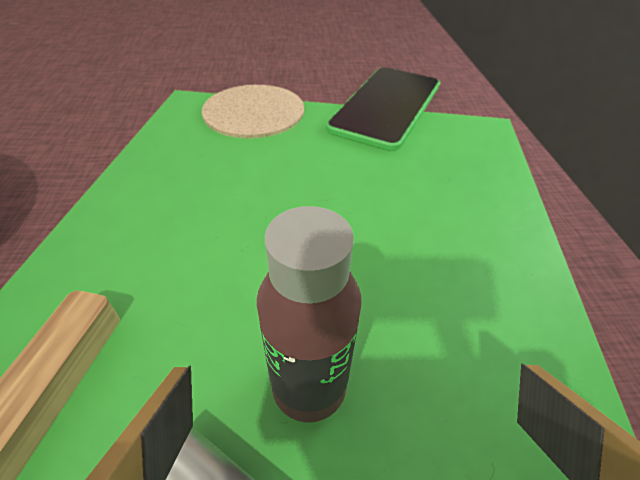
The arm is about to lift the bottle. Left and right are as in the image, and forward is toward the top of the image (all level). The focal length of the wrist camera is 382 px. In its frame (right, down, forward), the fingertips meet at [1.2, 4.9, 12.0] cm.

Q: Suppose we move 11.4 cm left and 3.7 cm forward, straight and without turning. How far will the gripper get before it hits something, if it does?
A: About 5.8 cm

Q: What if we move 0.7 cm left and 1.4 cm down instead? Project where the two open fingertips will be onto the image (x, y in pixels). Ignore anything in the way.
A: [179, 411] and [480, 409]

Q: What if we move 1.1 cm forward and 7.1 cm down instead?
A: [231, 430] and [450, 428]

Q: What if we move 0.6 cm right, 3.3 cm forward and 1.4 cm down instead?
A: [234, 325] and [491, 324]

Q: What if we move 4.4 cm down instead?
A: [217, 439] and [474, 436]

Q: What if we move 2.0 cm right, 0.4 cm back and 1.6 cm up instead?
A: [250, 389] and [620, 386]

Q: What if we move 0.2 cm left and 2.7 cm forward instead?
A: [202, 320] and [486, 320]

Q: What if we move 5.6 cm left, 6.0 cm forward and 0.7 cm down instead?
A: [98, 260] and [336, 260]

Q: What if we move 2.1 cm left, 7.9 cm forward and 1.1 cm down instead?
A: [191, 234] and [408, 235]
